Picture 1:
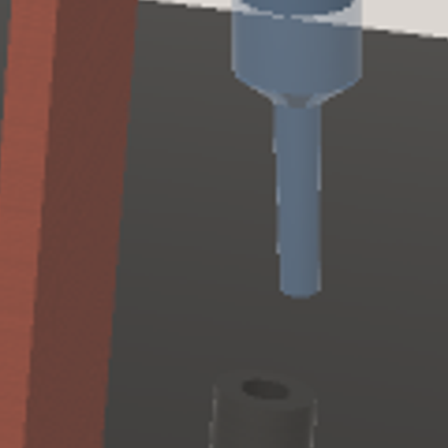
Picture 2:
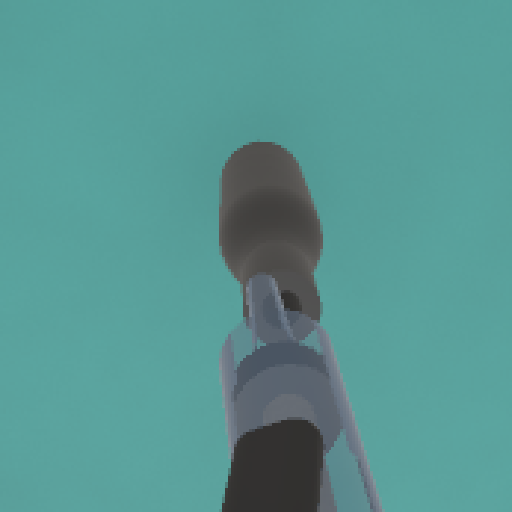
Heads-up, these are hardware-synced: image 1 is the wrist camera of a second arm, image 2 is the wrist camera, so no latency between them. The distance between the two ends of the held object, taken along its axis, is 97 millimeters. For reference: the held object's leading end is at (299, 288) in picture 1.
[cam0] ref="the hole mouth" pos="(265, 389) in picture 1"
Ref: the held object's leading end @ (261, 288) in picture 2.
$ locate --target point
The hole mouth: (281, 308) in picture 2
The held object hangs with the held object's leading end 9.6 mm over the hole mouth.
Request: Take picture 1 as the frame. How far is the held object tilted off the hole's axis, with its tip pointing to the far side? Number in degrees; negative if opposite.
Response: 7
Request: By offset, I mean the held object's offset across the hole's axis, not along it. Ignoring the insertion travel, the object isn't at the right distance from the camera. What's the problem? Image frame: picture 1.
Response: It's too far from the camera.
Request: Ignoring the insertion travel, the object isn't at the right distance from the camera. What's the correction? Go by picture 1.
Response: Bring it closer to the camera.
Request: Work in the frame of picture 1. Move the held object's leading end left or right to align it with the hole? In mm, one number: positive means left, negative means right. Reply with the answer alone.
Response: 3
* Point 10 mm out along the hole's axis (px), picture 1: (273, 296)
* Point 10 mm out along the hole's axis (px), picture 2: (284, 326)
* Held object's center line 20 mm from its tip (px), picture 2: (274, 348)
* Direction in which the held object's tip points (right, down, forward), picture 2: [-0.06, -0.41, 0.91]
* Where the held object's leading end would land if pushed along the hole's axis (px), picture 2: (260, 273)
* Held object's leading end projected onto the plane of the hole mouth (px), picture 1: (291, 375)
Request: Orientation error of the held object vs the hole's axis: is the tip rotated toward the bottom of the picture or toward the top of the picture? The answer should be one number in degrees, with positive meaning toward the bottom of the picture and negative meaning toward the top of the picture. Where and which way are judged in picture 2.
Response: -8
